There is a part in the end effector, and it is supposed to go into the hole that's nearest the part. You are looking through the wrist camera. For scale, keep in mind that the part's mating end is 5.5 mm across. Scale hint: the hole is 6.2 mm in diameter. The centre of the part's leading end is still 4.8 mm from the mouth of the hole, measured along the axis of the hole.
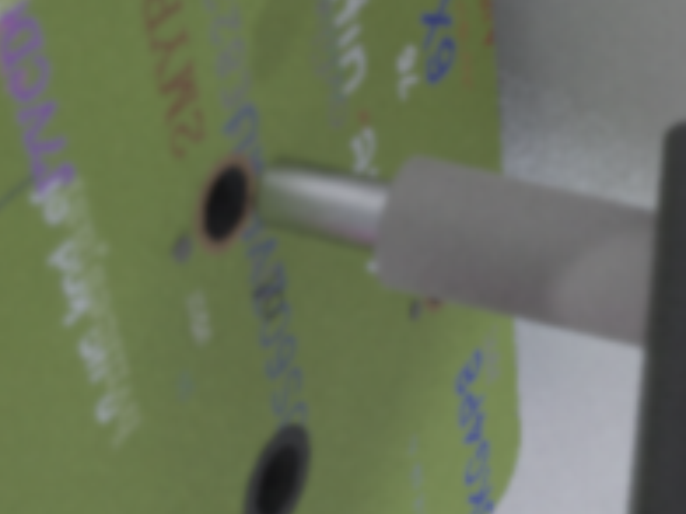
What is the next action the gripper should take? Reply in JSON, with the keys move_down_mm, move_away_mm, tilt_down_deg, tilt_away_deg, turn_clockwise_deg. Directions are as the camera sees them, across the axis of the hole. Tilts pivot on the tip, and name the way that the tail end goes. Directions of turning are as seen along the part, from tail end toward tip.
{"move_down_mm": 1.8, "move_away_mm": 3.3, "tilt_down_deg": 1, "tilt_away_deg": -6, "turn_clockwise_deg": 0}

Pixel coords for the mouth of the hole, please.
(225, 203)

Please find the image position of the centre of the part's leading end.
(264, 188)

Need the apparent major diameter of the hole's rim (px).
81 px

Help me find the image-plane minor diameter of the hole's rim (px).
43 px

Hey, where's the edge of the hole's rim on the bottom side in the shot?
(214, 242)

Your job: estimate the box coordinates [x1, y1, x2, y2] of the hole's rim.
[201, 164, 249, 243]

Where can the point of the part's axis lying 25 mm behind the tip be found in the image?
(586, 264)

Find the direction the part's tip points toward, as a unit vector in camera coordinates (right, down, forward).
[-0.96, -0.21, 0.16]

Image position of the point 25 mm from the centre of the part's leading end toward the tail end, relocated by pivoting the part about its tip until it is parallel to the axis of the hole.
(574, 266)

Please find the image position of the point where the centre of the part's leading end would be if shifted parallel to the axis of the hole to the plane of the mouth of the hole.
(209, 175)
